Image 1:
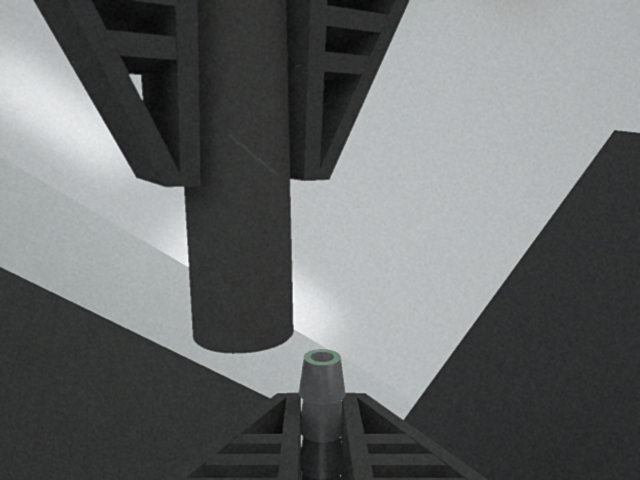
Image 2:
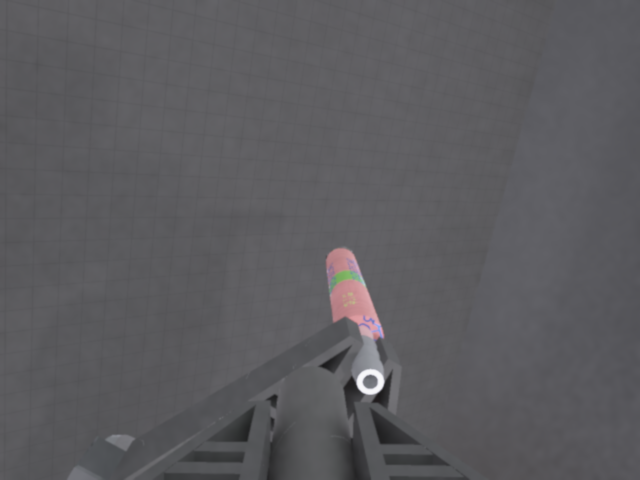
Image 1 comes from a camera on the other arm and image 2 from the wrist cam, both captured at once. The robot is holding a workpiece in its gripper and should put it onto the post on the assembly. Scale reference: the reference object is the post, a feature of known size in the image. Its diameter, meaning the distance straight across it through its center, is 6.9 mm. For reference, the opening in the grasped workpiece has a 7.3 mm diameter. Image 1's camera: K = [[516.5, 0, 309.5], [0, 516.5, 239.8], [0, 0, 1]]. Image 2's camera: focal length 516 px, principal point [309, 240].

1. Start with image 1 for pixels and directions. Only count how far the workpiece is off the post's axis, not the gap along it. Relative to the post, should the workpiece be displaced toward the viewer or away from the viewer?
Away from the viewer
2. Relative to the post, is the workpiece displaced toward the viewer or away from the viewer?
Toward the viewer
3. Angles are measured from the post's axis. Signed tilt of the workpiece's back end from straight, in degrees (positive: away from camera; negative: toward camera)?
+2°
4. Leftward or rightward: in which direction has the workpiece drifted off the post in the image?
Leftward
